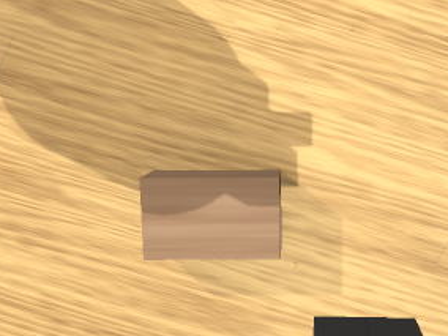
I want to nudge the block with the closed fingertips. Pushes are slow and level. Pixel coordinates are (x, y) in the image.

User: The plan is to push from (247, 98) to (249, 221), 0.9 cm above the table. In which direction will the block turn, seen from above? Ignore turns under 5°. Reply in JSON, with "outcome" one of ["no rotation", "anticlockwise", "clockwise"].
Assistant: {"outcome": "clockwise"}
